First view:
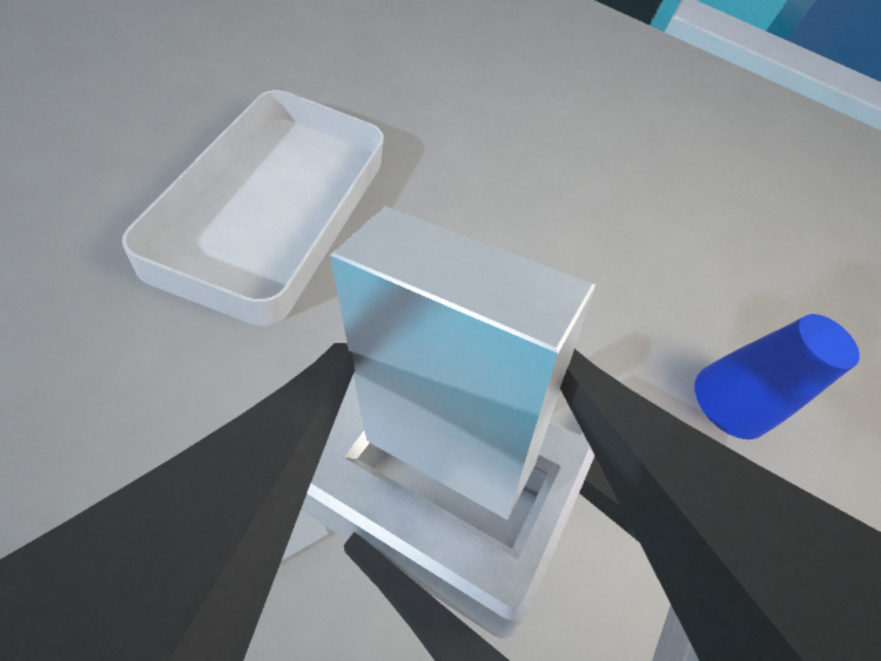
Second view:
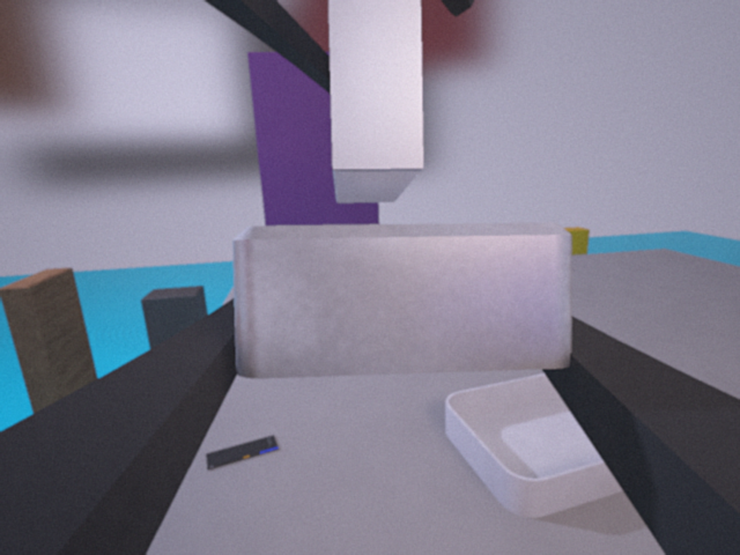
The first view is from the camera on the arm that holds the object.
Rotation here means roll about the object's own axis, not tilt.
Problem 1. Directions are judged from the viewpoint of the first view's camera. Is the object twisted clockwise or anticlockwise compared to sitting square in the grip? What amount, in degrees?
30 degrees clockwise

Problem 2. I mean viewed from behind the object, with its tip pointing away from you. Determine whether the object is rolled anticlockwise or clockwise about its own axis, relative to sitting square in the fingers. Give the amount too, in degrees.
30 degrees clockwise
